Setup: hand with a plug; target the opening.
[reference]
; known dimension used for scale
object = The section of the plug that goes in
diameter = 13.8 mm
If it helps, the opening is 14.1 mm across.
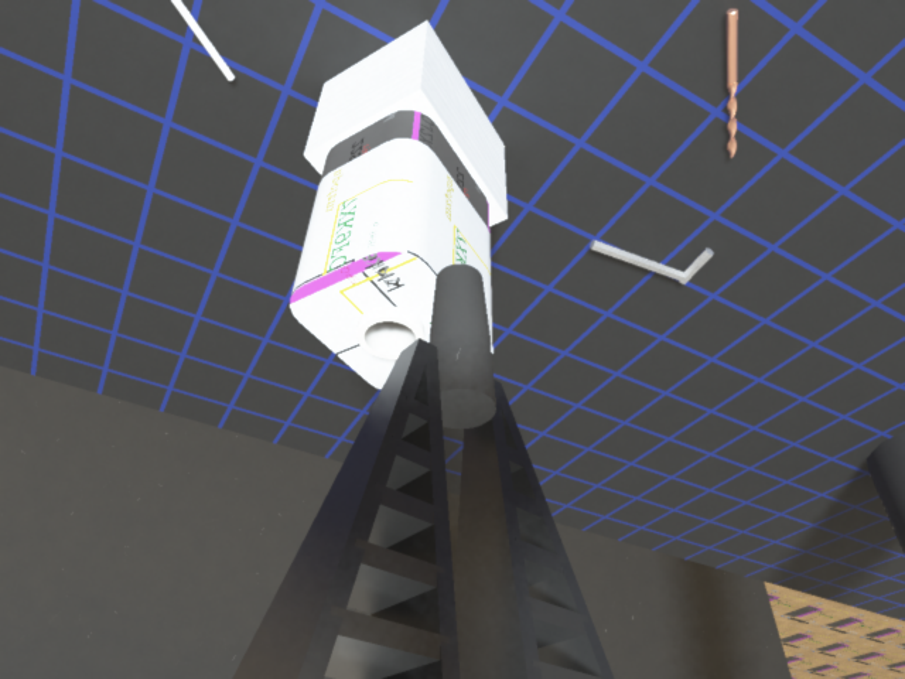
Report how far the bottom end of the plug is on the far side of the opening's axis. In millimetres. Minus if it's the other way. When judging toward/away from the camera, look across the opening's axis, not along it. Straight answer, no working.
-23.5
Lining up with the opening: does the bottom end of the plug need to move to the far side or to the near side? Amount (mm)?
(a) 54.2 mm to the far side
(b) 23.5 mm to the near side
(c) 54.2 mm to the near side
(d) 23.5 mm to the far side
d
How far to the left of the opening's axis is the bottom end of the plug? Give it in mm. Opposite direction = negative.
-16.4
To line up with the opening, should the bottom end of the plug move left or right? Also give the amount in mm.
left, 16.4 mm
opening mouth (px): (390, 338)
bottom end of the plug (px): (459, 280)
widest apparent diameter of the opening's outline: 53 px
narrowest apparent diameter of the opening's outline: 34 px
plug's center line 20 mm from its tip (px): (459, 344)
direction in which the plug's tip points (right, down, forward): [0.00, -0.76, 0.65]
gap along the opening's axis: 0.3 mm
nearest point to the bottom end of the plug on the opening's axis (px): (390, 339)
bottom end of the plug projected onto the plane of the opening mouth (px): (459, 280)
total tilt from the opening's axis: 1 degree
